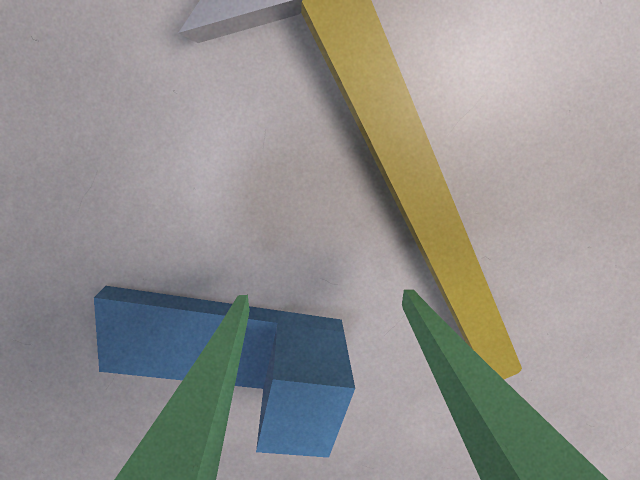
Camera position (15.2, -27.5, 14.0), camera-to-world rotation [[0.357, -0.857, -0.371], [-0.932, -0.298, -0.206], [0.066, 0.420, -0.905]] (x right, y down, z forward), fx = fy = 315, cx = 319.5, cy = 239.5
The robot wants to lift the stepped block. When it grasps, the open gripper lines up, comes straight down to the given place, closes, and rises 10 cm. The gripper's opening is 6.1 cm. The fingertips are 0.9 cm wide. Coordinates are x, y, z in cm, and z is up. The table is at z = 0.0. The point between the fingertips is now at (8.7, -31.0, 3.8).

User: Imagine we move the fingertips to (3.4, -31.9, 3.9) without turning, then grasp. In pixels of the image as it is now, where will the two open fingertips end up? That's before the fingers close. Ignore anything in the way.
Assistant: (235, 401) and (368, 394)

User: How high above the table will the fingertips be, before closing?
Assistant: 3.9 cm

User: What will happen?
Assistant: It's held firmly, and lifts cleanly.
